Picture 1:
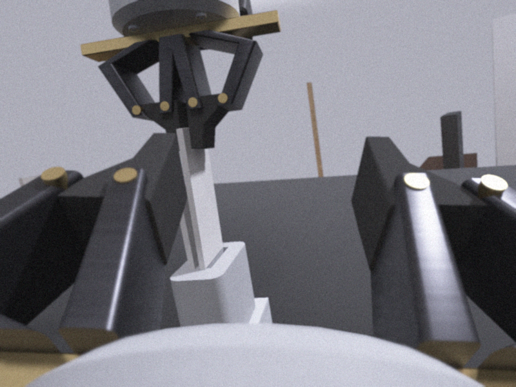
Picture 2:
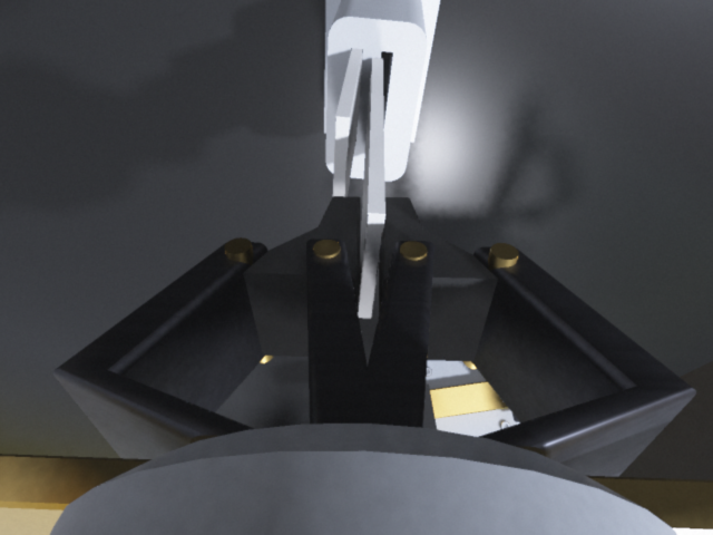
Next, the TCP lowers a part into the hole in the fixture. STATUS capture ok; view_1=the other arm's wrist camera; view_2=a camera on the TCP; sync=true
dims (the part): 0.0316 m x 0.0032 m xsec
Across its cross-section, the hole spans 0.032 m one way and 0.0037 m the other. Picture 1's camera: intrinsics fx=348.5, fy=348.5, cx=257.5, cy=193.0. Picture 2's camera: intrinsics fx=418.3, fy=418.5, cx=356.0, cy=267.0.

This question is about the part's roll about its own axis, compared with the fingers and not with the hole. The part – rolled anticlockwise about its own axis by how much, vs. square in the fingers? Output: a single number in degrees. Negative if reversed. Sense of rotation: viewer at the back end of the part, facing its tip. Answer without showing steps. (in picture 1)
-4
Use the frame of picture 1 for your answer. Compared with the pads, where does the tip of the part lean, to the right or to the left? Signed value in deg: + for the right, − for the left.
0
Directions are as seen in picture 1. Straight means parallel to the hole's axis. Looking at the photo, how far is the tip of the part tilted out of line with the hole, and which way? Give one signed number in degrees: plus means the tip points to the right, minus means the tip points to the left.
-2°
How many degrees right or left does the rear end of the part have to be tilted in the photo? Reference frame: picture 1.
2° left.
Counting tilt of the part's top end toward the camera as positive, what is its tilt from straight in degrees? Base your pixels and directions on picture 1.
2°
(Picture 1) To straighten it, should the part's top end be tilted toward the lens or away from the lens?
Away from the lens, 2 degrees.
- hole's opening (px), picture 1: (217, 256)
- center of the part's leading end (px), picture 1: (212, 257)
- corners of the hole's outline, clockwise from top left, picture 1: (223, 247), (228, 246), (211, 268), (204, 268)
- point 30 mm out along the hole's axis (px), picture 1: (208, 206)
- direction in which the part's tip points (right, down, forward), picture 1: [0.12, 0.97, 0.20]
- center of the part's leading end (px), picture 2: (373, 108)
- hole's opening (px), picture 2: (381, 103)
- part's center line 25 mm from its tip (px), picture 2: (372, 148)
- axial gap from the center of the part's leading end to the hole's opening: 0 mm
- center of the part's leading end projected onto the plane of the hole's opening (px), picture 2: (373, 107)
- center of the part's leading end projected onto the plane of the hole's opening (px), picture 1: (212, 258)
